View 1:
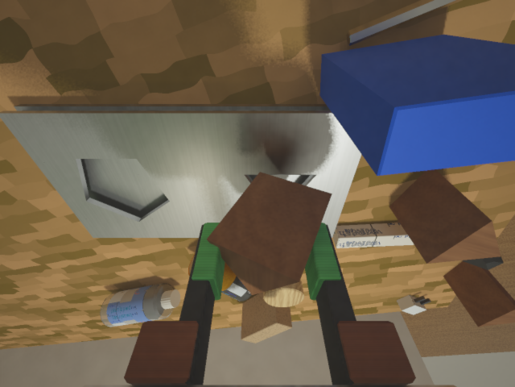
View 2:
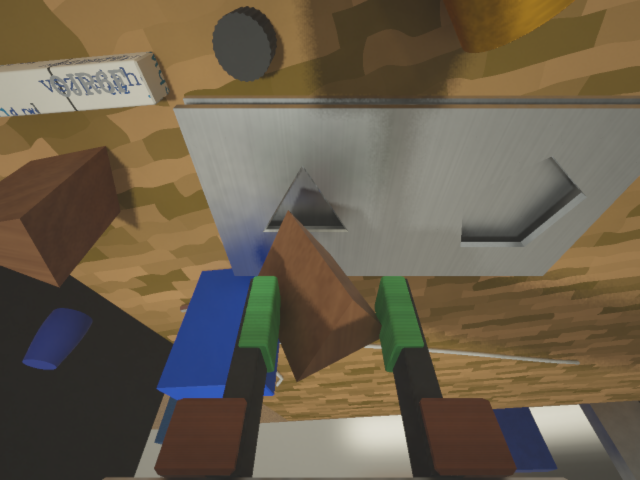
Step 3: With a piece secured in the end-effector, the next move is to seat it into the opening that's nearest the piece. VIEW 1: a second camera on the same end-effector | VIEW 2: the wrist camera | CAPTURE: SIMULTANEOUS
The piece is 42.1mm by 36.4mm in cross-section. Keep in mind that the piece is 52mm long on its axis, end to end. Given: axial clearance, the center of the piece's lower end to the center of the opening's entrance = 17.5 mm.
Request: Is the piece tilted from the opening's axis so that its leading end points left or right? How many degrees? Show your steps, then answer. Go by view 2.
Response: Leading end at x=292, y=250
50 mm back along its center line: x=345, y=336
If it were straight, that would be at x=282, y=354
The difference has a component of 61.3 px right
At about 2.78 px/mm, that's 61.3 / 2.78 = 22.1 mm
Its back end leans asin(22.1 / 50) = 26° that way, so its leading end points left
Answer: left, 26°
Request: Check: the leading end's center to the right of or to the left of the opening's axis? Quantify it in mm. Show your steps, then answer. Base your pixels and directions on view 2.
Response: Leading end at x=292, y=250, opening at x=304, y=212
Gap along the axis ≈ 17.5 mm
Pushed straight in, it lands at x=294, y=226
Its miss has a component of 8.8 px left
Scale that way ≈ 1.94 px/mm
Offset = 8.8 / 1.94 = 4.5 mm
Answer: left, 4.5 mm
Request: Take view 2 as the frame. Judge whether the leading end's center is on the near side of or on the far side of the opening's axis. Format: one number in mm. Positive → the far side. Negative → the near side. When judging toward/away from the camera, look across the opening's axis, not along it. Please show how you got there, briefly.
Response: View 2: leading end at x=292, y=250, opening at x=304, y=212
View 1: leading end at x=291, y=197, opening at x=279, y=190
Let g be the gap along the axis, d the offset away from view 2's camera, and s the offset to the right in view 2
s ≈ -4.5 mm
In view 2 it looks 18.7 mm out along the axis: 0.64 g + 0.77 d + 0.02 s = 18.7
In view 1 it looks 4.9 mm out along the axis: 0.64 g - 0.74 d - 0.2 s = 4.9
Solving: g = 17.6 mm, d = 9.8 mm
Answer: +9.8
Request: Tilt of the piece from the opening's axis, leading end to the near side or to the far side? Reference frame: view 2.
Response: far side
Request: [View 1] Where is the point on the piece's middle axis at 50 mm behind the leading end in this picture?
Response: x=252, y=269
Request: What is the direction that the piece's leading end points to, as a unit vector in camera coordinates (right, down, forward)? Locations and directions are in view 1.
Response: [0.45, -0.62, 0.64]
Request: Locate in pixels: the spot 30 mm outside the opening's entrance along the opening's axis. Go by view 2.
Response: x=302, y=257
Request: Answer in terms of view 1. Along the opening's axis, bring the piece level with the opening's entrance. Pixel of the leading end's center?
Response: x=288, y=179
